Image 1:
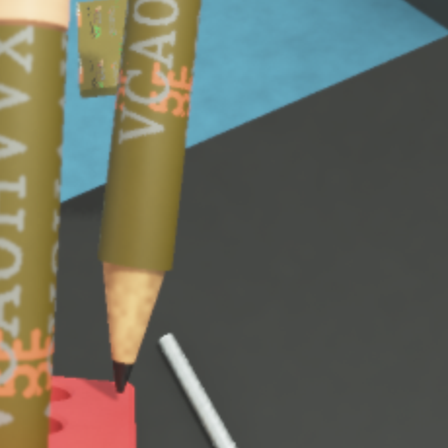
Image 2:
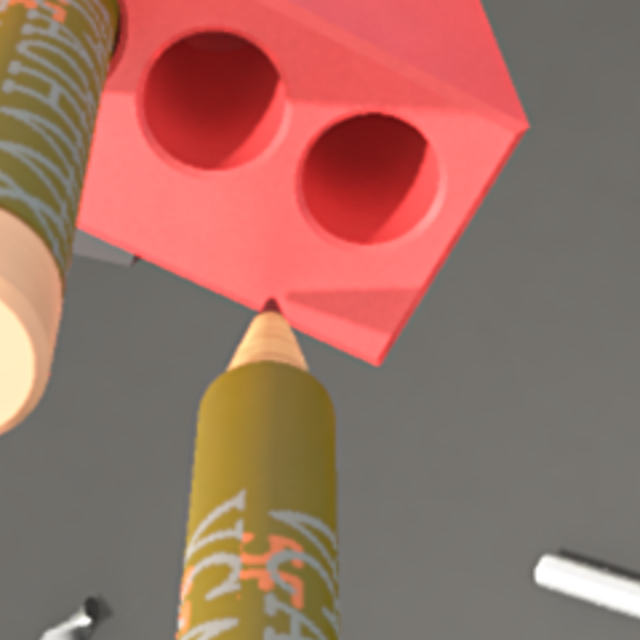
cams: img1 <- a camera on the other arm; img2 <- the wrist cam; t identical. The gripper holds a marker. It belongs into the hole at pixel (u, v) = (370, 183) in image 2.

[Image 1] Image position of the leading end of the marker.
(119, 392)

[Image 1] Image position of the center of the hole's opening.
(32, 389)

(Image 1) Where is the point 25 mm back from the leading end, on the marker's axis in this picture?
(134, 259)

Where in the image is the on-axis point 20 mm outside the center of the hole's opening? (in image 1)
(37, 286)

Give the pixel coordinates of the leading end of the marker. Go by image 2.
(271, 302)

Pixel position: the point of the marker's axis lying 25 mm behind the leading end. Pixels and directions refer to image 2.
(266, 423)

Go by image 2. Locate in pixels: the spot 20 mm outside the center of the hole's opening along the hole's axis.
(383, 259)

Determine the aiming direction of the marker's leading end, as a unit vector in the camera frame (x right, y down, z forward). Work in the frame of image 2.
[0.03, -0.65, 0.76]

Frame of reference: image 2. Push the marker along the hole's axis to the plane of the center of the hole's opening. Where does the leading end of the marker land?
(271, 294)

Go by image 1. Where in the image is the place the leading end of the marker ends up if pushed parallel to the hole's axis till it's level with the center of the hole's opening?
(119, 402)

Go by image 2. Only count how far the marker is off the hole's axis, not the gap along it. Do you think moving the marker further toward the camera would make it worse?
No

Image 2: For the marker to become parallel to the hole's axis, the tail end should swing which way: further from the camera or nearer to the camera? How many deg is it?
3.5° nearer

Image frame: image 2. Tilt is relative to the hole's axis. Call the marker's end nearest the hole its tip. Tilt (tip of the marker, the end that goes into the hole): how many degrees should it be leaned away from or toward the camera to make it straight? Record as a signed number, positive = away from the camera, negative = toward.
3.5°

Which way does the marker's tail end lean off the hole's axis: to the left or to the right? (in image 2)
Left
